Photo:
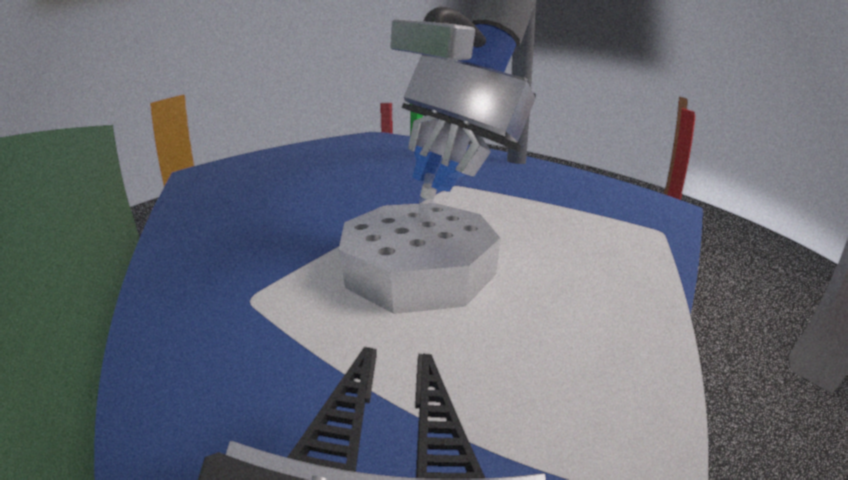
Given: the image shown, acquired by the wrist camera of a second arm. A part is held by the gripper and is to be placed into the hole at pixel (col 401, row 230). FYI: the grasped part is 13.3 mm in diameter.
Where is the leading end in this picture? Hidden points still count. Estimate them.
(423, 214)

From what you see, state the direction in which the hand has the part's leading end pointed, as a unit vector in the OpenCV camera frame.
[-0.20, 0.82, 0.54]

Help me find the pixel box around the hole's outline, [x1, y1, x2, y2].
[393, 227, 409, 234]

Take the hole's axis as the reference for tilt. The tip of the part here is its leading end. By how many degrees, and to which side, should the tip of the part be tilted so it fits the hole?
11.3° to the right

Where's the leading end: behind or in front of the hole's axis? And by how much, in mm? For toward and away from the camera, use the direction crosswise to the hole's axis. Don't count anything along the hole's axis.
28.0 mm behind

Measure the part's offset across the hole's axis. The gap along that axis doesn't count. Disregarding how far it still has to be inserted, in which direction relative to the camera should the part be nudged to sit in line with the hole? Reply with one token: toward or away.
toward

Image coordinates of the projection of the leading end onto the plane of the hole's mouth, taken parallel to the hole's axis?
(423, 218)

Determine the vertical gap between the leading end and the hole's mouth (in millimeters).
3.7

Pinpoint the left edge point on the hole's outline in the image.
(393, 231)

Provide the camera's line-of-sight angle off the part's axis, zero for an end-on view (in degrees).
61.6

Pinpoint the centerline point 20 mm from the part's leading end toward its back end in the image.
(427, 196)
